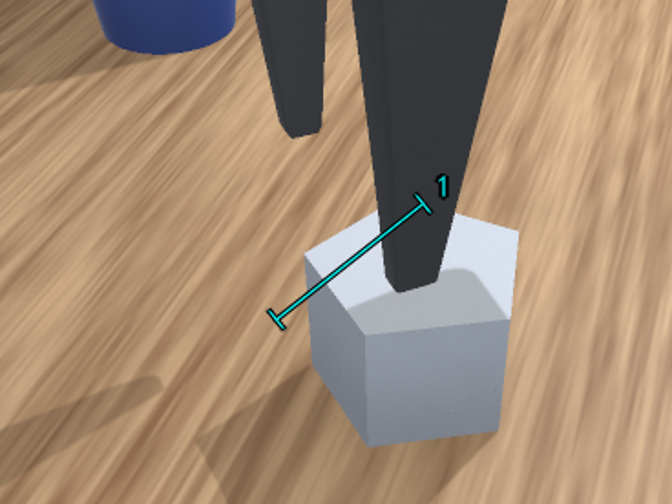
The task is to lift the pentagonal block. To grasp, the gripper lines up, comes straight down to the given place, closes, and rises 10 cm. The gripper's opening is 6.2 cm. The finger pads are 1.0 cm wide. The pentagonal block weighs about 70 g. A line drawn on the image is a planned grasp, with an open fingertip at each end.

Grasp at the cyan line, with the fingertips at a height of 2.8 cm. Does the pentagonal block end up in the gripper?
Yes
